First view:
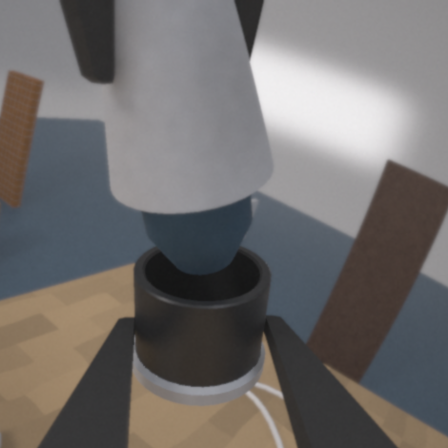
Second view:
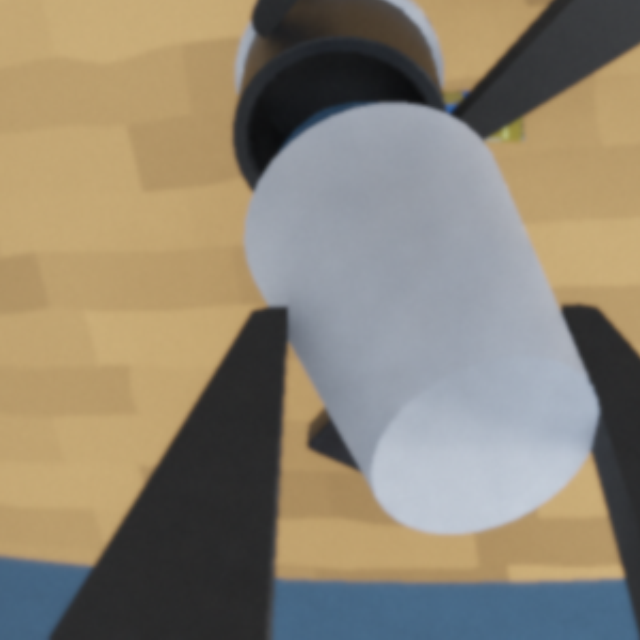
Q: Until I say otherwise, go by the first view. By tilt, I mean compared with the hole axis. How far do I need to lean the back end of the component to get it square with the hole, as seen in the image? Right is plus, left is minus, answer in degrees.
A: 8.9°
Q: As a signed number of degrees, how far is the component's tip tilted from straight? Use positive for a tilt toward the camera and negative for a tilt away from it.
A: -8.3°
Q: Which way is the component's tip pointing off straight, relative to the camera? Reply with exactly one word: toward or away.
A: away
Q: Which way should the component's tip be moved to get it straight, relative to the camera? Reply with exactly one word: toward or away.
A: toward
